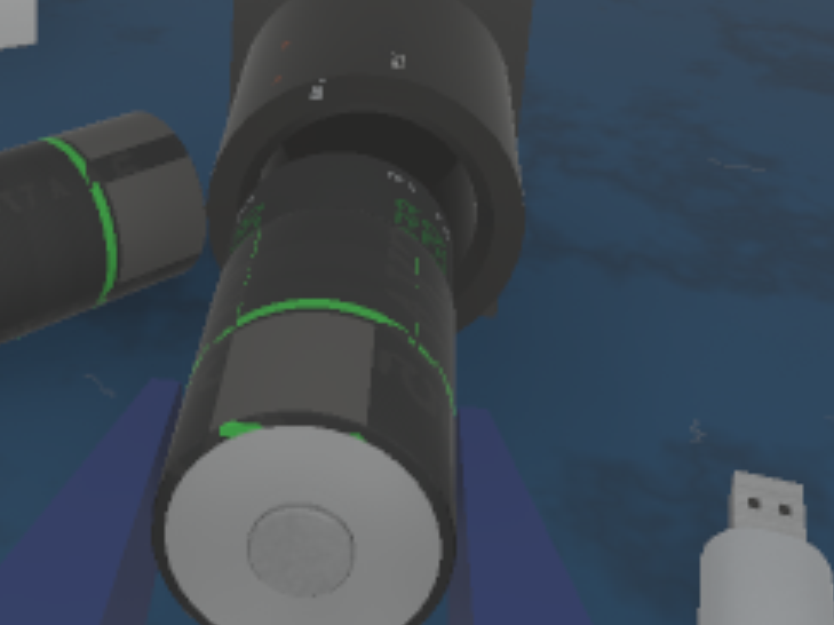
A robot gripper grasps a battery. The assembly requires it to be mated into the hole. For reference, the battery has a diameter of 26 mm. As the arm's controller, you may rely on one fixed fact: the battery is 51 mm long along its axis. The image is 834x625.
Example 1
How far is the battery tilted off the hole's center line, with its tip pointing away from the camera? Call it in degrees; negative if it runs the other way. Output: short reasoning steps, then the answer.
If it were straight, the battery would be seen about 31° from end-on
It's seen about 29° from end-on
Its rear end leans 31 - 29 = 2° closer to the camera, so its tip points farther from the camera
So: 2
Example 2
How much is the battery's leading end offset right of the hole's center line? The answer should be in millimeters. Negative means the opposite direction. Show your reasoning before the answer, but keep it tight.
Tip at x=342, y=251, hole at x=364, y=220
Gap along the axis ≈ 8.1 mm
Pushed straight in, it lands at x=346, y=217
Its miss has a component of 18.7 px left
Scale that way ≈ 8.17 px/mm
Offset = 18.7 / 8.17 = 2.3 mm
So: -2.3
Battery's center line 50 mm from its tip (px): x=301, y=545
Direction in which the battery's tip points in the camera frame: [0.07, -0.31, 0.95]
